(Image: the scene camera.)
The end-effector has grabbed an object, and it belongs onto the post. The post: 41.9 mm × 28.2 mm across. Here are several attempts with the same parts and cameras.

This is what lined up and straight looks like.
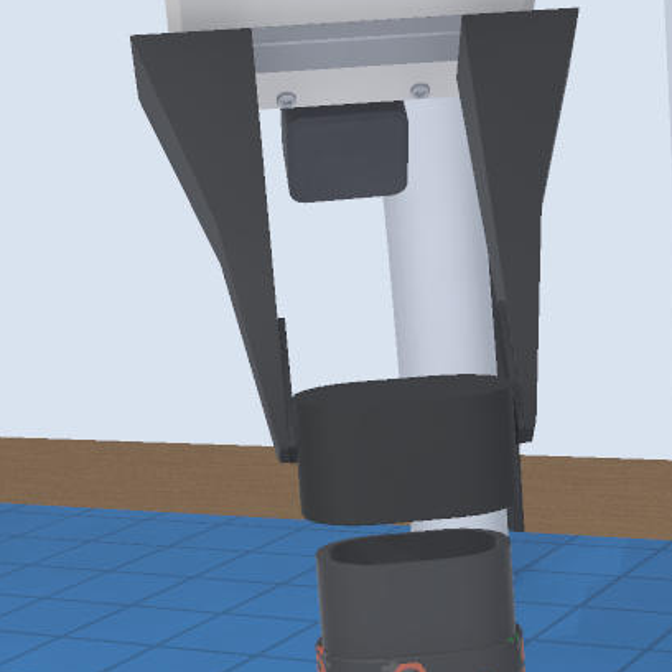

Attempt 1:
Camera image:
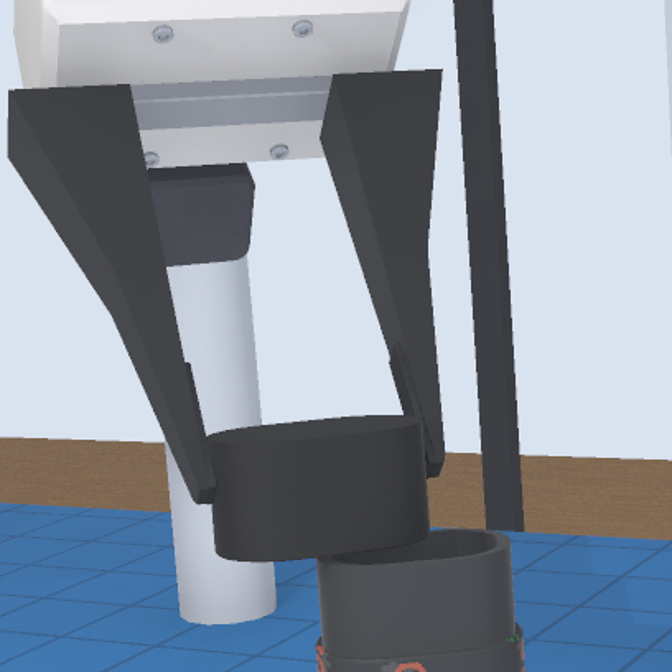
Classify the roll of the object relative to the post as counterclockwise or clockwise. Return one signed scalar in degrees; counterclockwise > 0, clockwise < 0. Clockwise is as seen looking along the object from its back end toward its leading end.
12
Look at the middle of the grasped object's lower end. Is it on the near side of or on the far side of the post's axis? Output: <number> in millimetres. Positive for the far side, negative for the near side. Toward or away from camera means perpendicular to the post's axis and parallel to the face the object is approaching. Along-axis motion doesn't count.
5
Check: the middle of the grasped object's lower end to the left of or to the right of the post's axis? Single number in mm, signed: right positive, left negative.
-19
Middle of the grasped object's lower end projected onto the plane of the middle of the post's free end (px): (323, 548)
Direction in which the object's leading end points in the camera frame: [0.07, 0.99, 0.07]

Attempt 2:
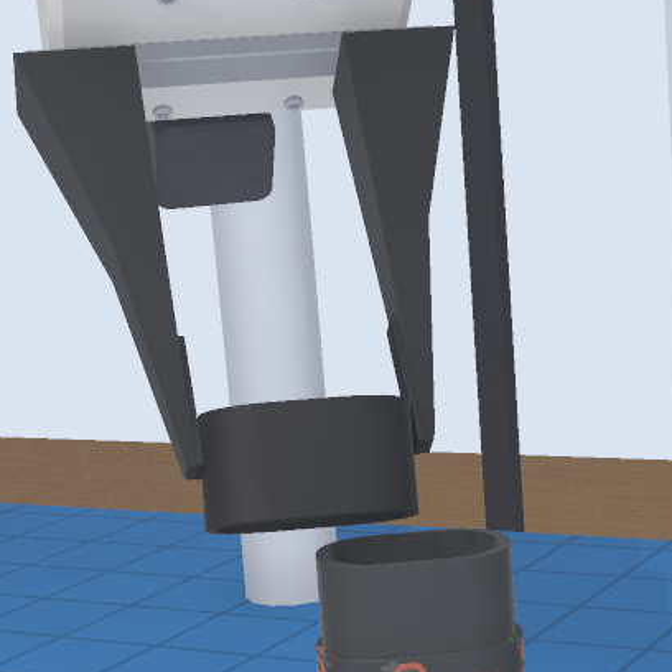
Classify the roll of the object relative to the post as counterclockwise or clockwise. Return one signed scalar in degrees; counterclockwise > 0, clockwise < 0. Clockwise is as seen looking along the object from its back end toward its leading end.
-1
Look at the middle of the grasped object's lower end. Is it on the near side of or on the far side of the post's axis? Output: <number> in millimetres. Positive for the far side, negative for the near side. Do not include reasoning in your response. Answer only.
9
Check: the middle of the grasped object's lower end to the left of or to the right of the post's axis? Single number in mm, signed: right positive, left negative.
-21
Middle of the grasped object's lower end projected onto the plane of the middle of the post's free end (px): (314, 545)
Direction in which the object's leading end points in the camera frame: [0.09, 0.98, -0.17]

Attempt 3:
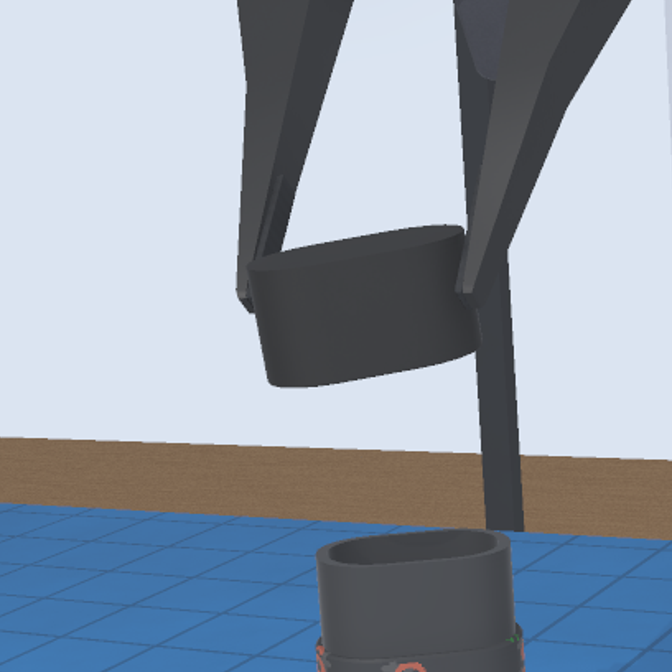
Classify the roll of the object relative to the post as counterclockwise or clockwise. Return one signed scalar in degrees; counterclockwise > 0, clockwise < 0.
-1
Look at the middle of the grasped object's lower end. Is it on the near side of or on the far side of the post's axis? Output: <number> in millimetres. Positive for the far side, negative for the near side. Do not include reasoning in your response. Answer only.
4
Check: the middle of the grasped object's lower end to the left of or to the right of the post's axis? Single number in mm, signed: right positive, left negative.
-5
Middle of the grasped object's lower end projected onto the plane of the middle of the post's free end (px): (388, 544)
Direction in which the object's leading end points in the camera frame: [0.17, 0.97, 0.19]

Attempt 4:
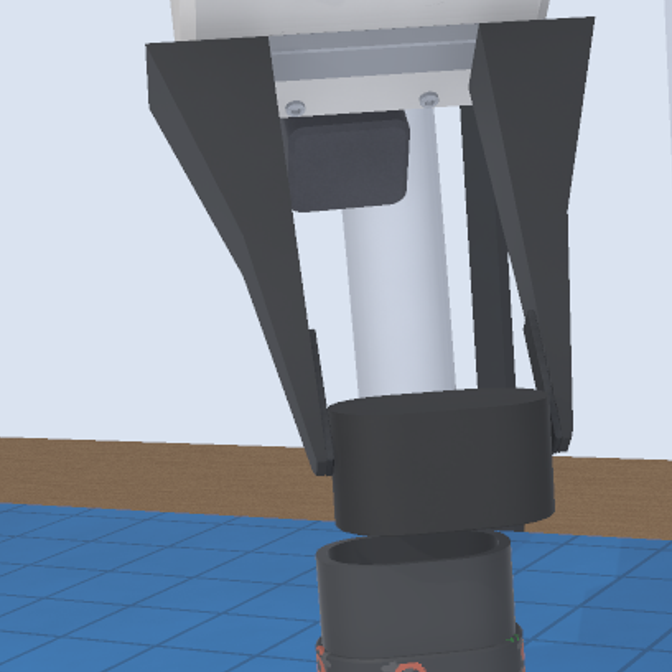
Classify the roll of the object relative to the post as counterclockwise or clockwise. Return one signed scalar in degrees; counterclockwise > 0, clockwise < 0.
3
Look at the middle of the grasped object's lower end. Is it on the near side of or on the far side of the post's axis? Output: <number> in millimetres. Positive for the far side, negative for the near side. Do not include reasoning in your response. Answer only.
-3
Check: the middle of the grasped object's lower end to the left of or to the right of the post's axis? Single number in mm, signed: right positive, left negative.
7
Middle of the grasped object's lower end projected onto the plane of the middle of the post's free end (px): (447, 548)
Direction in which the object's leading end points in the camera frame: [0.06, 0.99, 0.10]

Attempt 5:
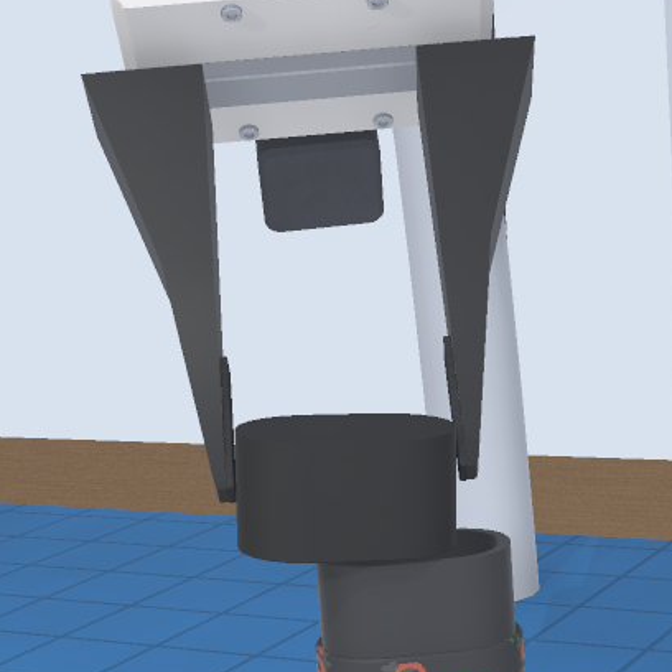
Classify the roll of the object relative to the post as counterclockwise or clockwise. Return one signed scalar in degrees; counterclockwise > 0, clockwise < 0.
-1
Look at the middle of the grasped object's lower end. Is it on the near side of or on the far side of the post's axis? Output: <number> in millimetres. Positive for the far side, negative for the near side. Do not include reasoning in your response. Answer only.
-2
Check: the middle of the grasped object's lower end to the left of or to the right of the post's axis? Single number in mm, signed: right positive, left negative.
-14
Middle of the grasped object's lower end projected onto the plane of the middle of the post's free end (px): (347, 553)
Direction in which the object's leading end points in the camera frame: [0.01, 0.99, 0.14]

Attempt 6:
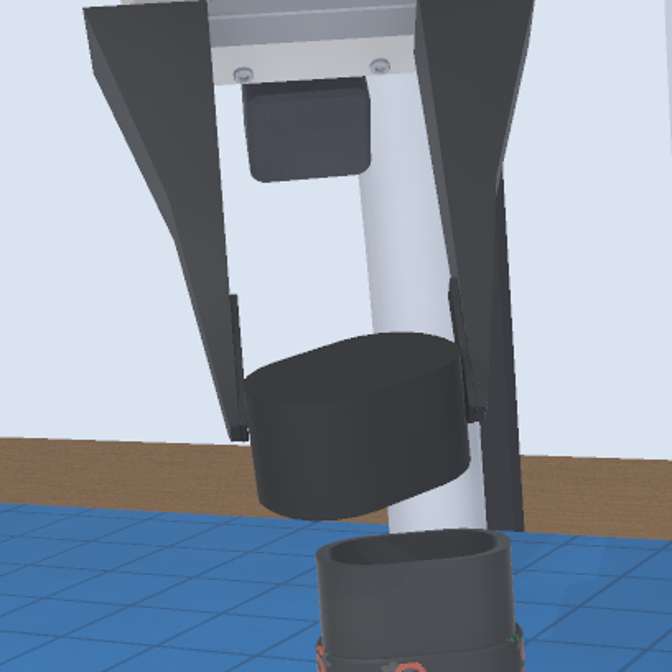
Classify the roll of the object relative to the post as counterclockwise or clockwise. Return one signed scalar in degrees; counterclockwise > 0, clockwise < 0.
31
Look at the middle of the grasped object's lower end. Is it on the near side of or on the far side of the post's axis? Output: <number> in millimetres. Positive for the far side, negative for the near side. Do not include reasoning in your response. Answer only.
-5
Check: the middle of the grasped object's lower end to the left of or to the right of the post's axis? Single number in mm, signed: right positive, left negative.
-9
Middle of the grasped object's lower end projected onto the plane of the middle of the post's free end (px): (370, 555)
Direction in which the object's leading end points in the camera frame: [0.10, 0.95, 0.31]

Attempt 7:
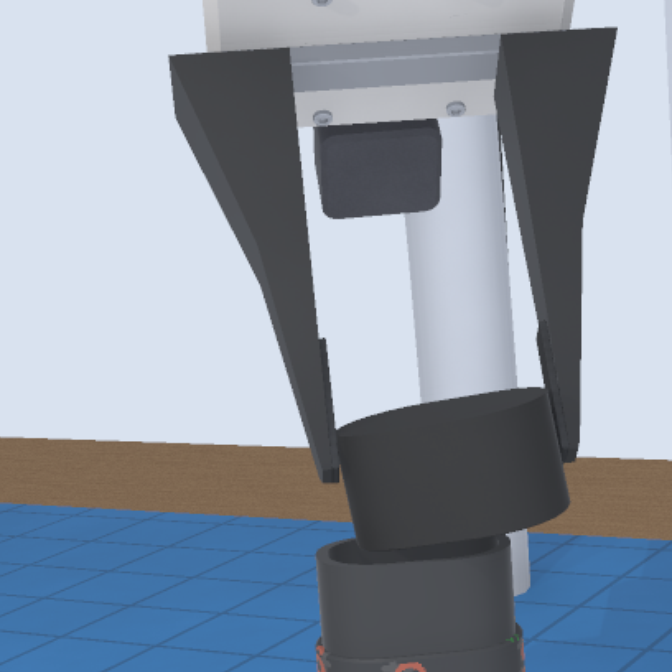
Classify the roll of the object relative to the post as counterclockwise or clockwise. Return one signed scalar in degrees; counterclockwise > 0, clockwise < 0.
-24
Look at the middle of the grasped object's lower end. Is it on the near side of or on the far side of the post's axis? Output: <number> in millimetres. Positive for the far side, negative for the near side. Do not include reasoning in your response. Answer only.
1
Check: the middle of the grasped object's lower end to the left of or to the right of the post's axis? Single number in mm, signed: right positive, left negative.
11
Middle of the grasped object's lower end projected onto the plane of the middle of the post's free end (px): (464, 543)
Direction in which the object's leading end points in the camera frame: [0.21, 0.97, 0.10]
